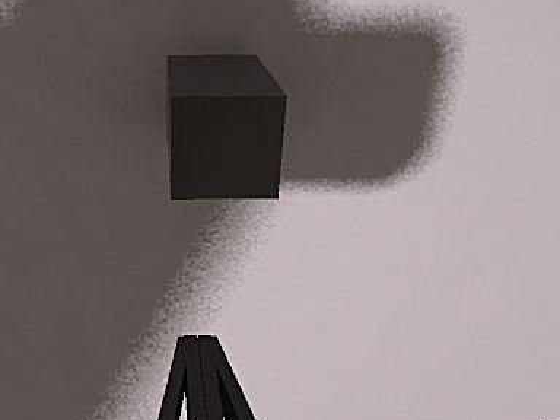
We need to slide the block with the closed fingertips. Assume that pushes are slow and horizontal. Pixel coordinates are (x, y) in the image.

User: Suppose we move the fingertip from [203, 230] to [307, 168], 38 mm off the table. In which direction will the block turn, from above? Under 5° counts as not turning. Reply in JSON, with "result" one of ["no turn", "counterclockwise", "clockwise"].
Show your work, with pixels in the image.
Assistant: In the image, it goes mostly right.
The center of mass is at [217, 120]. Projected to the push's height, it's at [224, 142].
The push's line passes below the center of mass.
Pushing right, below the center of mass, turns it counterclockwise.
Answer: {"result": "counterclockwise"}
